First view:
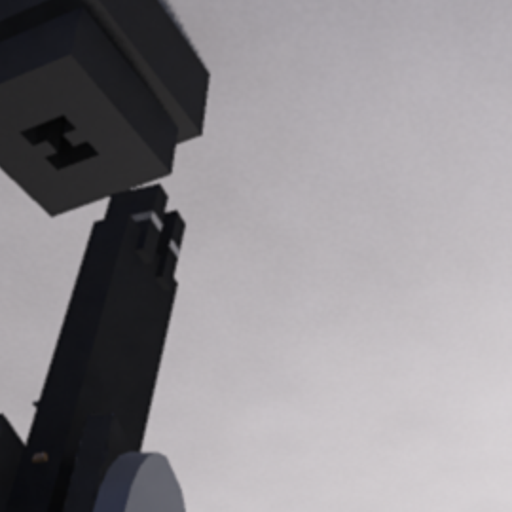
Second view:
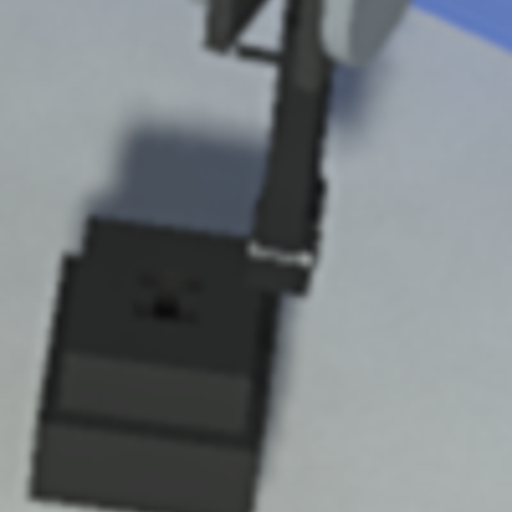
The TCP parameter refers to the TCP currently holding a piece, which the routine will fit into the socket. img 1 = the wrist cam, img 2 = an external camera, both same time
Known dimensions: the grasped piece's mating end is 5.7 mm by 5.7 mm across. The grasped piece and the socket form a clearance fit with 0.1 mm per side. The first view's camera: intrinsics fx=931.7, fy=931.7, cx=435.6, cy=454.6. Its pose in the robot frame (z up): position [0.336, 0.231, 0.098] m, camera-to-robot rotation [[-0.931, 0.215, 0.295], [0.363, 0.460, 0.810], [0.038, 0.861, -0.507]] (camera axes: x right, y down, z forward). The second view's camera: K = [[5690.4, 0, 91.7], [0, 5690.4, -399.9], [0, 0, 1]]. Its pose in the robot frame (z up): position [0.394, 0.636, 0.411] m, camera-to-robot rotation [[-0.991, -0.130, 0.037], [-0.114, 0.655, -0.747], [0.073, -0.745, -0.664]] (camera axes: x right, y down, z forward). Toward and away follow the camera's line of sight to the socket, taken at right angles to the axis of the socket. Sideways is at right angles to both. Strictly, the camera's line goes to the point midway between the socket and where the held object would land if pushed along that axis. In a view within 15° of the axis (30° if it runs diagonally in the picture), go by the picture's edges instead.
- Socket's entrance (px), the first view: (60, 143)
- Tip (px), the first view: (149, 207)
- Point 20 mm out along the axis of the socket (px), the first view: (27, 281)
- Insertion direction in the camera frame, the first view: [-0.04, -0.86, 0.51]
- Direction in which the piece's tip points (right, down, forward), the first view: [0.01, -0.83, 0.56]
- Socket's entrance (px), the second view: (167, 295)
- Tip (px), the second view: (282, 272)
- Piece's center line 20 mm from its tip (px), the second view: (301, 109)
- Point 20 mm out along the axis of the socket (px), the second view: (186, 148)
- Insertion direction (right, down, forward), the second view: [-0.07, 0.74, 0.66]
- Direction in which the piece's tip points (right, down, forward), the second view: [-0.06, 0.79, 0.61]
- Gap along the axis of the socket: 0.0100 m
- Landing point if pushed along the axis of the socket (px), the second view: (272, 344)
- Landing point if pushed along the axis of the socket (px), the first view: (160, 142)
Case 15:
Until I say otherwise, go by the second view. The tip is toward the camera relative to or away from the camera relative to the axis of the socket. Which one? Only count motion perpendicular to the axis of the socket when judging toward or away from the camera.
Toward
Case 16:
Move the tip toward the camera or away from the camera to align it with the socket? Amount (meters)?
Away, 0.0042 m
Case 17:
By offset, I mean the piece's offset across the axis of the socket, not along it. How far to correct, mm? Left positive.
10.1 mm
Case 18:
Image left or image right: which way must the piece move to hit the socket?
Image left
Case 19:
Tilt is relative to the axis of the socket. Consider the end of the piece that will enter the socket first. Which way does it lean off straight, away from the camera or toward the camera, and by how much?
Toward the camera, 4°
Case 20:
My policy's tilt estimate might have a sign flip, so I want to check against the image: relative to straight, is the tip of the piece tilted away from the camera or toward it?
The tip is tilted toward the camera.
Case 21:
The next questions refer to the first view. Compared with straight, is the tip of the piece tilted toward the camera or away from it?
The tip is tilted 2° away from the camera.
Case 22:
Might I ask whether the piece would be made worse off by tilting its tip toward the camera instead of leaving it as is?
No
